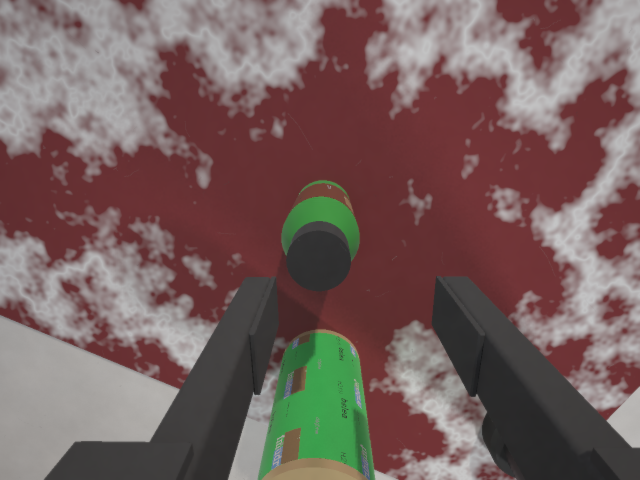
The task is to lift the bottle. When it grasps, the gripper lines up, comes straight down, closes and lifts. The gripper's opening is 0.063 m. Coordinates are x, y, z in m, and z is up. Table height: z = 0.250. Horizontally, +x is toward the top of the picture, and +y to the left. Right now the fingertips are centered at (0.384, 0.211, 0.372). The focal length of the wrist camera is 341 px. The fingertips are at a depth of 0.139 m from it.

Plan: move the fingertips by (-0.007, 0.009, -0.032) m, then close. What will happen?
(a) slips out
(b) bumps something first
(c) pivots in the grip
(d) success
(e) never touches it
a

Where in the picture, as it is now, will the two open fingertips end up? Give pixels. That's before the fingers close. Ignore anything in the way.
(270, 282) and (395, 282)

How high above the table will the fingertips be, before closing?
0.090 m

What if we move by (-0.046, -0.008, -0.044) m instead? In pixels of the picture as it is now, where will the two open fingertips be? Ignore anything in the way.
(305, 338) and (416, 338)

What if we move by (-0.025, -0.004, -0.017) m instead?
(293, 330) and (426, 330)
